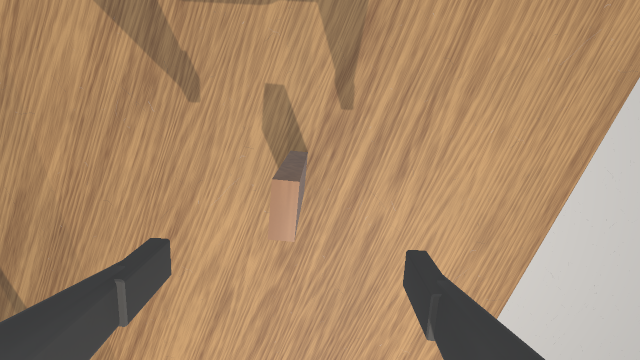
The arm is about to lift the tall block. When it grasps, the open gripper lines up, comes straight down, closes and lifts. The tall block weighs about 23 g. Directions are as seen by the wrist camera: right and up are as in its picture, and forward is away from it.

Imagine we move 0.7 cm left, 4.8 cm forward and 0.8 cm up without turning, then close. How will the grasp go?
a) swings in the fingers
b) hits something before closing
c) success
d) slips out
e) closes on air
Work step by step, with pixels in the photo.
Open fingertips: (197, 222) and (368, 230)
Their height above the table: 8.7 cm
Way in: clear.
The fingers overlap it by 1.2 cm from their tips.
Width at the pads: 1.2 cm
Once gripped, the pads press on it head-on.
Weight: about 23 g
Center of mass: (291, 186), 1.2 cm horizontally from the middle of where it's gripped
The pads can hold that.
Answer: c

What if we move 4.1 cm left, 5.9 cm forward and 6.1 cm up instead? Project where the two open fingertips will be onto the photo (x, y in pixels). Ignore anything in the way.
(141, 120) and (303, 128)

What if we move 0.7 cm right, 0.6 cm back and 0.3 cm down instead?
(182, 269) and (426, 280)

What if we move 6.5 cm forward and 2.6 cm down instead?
(219, 277) and (376, 285)

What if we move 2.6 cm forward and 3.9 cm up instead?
(195, 158) and (390, 168)

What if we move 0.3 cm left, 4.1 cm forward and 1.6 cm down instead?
(199, 272) and (377, 280)

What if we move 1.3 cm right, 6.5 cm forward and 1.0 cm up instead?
(242, 214) and (399, 222)

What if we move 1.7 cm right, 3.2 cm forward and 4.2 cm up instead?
(236, 153) and (424, 162)
